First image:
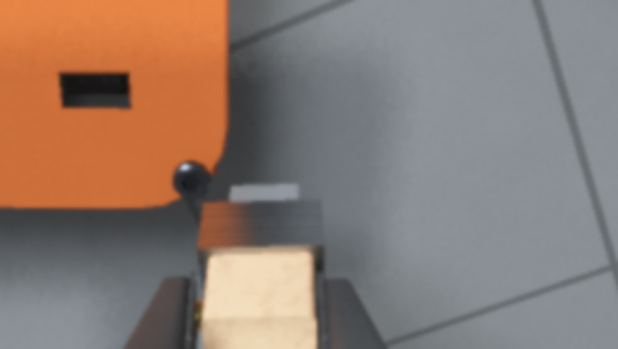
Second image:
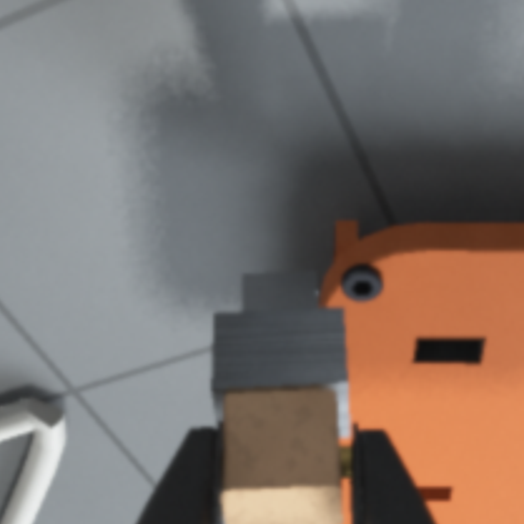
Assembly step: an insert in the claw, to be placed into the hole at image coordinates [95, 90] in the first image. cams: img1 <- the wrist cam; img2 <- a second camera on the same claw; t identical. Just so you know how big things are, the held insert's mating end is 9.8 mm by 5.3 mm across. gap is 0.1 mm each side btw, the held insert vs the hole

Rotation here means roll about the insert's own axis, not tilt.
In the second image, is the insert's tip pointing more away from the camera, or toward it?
away

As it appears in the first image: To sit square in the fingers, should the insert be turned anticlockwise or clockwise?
clockwise

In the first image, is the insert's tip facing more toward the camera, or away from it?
away

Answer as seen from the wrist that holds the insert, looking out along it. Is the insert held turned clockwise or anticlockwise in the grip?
anticlockwise
